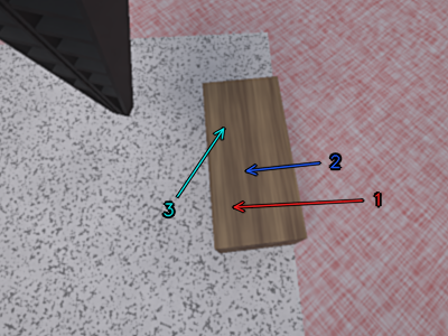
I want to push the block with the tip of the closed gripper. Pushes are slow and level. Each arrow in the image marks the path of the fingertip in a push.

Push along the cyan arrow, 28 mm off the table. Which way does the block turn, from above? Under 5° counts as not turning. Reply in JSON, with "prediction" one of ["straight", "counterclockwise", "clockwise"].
{"prediction": "clockwise"}
